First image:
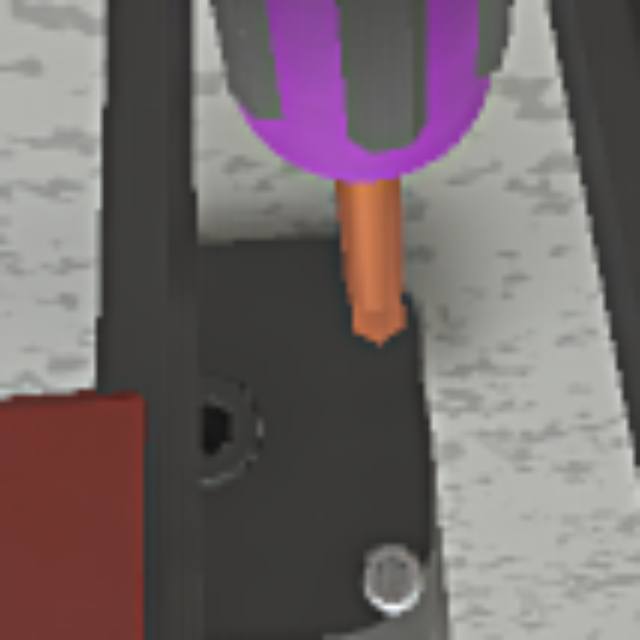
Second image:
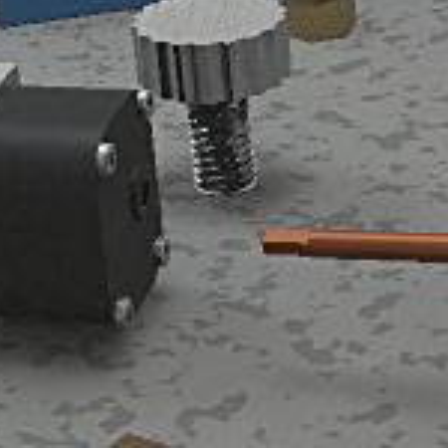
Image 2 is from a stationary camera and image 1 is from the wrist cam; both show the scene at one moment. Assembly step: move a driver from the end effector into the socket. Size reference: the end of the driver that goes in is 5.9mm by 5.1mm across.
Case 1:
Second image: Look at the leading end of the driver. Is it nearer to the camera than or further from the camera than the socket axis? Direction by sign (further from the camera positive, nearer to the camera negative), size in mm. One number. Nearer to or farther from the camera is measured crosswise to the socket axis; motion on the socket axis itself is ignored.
-20
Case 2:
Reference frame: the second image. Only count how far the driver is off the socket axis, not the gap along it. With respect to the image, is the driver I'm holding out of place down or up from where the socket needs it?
down
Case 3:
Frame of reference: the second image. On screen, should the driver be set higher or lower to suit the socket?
higher
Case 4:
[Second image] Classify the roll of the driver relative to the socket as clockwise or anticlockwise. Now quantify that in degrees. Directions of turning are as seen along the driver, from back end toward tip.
Unclear from this view: somewhere between 20° clockwise and 10° anticlockwise. I'd look again from closer, or from another side.
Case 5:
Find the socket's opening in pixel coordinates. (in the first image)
(208, 426)
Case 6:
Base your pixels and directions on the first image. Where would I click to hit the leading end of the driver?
(377, 316)
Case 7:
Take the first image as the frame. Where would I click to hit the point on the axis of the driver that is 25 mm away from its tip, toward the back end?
(371, 220)
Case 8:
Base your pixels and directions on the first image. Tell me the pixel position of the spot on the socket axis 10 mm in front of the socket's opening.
(197, 397)
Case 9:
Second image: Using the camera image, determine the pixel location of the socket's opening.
(145, 194)
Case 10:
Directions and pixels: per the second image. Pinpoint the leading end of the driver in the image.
(265, 242)
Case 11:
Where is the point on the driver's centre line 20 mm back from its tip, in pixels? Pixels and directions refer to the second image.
(359, 245)
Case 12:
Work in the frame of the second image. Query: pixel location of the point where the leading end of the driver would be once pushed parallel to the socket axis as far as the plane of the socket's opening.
(116, 232)
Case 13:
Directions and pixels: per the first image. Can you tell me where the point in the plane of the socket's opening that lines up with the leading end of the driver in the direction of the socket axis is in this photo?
(389, 423)
